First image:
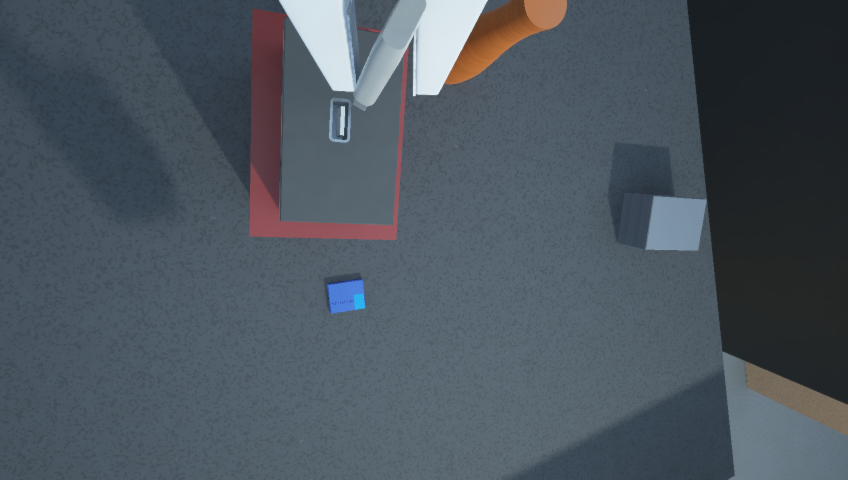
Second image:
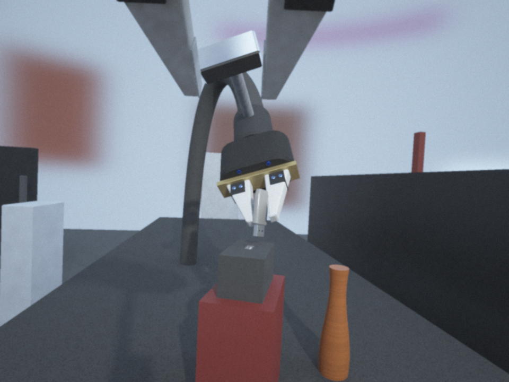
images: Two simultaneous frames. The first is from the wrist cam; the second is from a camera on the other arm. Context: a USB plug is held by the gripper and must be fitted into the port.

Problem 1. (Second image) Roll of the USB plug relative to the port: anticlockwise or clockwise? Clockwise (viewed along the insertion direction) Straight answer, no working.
clockwise

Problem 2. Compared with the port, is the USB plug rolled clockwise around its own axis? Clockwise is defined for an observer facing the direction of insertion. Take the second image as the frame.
yes

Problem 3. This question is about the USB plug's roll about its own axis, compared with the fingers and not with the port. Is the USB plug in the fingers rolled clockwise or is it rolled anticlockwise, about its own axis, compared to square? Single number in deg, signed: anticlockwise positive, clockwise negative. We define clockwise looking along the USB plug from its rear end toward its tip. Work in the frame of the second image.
-24

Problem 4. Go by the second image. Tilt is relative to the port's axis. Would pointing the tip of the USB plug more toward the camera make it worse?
Yes

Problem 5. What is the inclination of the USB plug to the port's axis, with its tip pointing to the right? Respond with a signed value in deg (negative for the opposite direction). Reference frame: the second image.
-2

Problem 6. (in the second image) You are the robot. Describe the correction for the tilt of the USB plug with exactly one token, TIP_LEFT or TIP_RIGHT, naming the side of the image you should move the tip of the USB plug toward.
TIP_RIGHT

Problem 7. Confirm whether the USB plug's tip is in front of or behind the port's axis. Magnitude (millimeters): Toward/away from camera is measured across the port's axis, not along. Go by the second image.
7.3 mm behind

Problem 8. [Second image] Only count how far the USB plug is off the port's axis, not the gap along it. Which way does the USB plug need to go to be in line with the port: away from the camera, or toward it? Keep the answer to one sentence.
It needs to go toward the camera.
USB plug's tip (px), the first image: (366, 92)
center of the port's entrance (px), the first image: (340, 120)
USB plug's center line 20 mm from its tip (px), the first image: (379, 67)
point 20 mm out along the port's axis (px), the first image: (349, 114)
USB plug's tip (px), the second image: (258, 236)
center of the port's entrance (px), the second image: (249, 247)
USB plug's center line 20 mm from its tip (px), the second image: (260, 216)
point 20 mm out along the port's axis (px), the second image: (250, 226)
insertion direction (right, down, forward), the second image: [-0.05, 1.00, 0.03]
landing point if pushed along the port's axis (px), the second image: (257, 246)
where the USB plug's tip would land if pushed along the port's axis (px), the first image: (361, 96)
